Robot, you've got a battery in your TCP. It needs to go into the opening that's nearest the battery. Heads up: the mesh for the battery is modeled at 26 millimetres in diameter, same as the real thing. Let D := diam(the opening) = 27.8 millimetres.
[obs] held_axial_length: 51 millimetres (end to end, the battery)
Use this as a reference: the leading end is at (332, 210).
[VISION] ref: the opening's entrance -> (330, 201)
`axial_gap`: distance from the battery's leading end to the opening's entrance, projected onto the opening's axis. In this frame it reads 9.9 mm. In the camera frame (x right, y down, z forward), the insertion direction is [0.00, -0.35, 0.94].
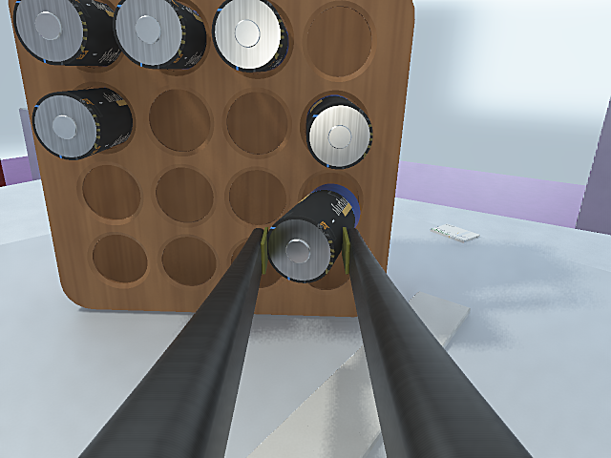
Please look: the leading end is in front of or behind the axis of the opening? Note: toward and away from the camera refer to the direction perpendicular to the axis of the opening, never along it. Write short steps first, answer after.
Leading end at (332, 210), opening at (330, 201)
Gap along the axis ≈ 9.9 mm
Pushed straight in, it lands at (331, 204)
Its miss has a component of 3.2 px away from the viewer
Scale that way ≈ 1.98 px/mm
Offset = 3.2 / 1.98 = 1.6 mm
So: Behind

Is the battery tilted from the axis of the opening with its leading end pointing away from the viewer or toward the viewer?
Away

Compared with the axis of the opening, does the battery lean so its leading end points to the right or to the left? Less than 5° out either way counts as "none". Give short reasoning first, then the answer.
Leading end at (332, 210)
50 mm back along its center line: (298, 250)
If it were straight, that would be at (340, 255)
The difference has a component of 40.7 px to the left
At about 2.82 px/mm, that's 40.7 / 2.82 = 14.4 mm
Its back end leans asin(14.4 / 50) = 17° that way, so its leading end points to the right
So: Right

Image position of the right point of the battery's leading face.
(360, 207)

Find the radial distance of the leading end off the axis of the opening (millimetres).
1.6
